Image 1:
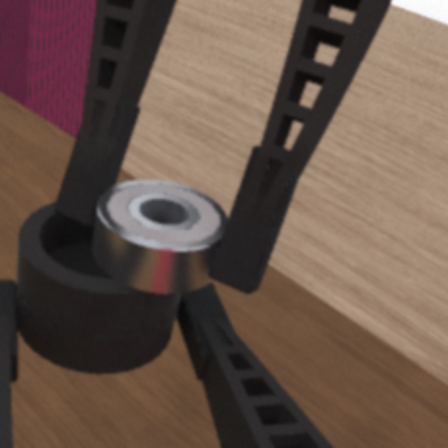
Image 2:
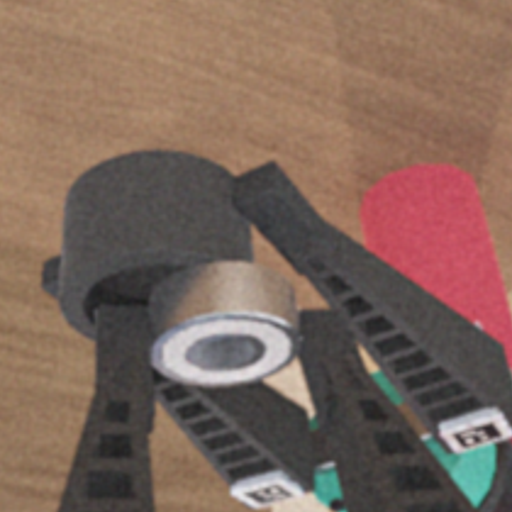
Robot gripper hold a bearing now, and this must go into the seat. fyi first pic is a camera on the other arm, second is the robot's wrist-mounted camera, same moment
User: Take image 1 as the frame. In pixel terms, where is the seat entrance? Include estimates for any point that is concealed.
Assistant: (104, 239)
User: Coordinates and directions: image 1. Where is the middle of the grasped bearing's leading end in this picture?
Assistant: (156, 253)
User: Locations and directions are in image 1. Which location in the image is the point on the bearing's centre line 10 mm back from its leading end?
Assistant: (163, 214)
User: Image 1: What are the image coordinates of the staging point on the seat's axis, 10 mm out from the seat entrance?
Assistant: (109, 200)
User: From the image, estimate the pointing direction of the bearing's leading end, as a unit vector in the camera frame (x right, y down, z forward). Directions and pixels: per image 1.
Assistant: [-0.08, 0.87, 0.49]
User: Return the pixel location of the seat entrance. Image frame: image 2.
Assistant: (158, 307)
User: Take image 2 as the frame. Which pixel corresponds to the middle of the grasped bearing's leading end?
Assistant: (222, 303)
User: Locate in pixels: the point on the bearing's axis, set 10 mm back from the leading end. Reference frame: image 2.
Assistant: (226, 349)
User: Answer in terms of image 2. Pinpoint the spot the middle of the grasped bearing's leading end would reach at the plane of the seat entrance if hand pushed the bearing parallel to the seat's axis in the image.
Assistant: (222, 302)
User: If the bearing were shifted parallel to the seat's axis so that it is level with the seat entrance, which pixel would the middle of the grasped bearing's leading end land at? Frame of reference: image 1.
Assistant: (156, 254)
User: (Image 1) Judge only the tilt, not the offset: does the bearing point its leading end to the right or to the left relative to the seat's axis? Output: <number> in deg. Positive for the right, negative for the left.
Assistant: -0.3
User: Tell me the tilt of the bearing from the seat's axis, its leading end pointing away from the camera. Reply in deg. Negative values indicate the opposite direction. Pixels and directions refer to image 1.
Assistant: -0.4
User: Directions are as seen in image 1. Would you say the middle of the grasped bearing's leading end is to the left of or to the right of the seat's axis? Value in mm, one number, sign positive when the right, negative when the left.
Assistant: +12
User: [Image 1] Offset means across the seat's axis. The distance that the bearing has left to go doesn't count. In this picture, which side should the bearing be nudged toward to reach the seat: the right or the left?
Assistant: It should be nudged toward the left.
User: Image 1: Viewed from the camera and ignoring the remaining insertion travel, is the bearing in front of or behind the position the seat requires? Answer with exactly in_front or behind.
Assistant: in_front
